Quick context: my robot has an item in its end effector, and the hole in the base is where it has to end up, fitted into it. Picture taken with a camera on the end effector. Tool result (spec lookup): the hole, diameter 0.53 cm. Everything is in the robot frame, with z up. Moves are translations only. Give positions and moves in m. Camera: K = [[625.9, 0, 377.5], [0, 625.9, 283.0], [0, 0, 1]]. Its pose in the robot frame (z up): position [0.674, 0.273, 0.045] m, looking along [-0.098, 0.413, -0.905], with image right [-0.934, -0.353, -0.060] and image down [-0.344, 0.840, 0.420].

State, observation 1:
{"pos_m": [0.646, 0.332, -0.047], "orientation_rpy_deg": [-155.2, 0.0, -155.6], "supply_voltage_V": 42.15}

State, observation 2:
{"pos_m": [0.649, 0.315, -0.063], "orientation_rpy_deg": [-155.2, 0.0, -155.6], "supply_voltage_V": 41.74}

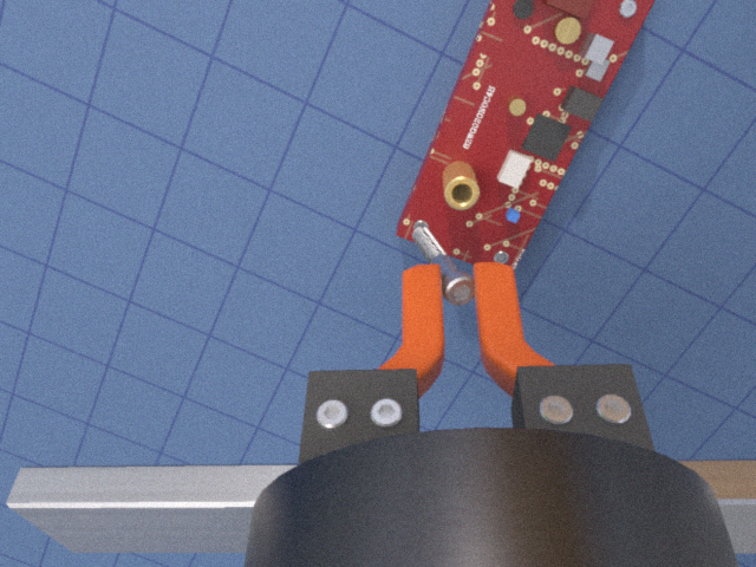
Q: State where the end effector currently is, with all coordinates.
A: [0.649, 0.315, -0.063]
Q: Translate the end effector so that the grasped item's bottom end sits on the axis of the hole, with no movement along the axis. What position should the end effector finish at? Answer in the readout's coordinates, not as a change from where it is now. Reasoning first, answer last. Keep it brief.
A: Now at [0.649, 0.315, -0.063]
Move by [-0.009, -0.005, 0.000]
x: 0.649 - 0.009 = 0.640
y: 0.315 - 0.005 = 0.310
z: -0.063 + 0.000 = -0.063
=> [0.640, 0.310, -0.063]
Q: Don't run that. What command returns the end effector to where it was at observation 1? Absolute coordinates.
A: [0.646, 0.332, -0.047]
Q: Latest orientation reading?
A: [-155.2, 0.0, -155.6]
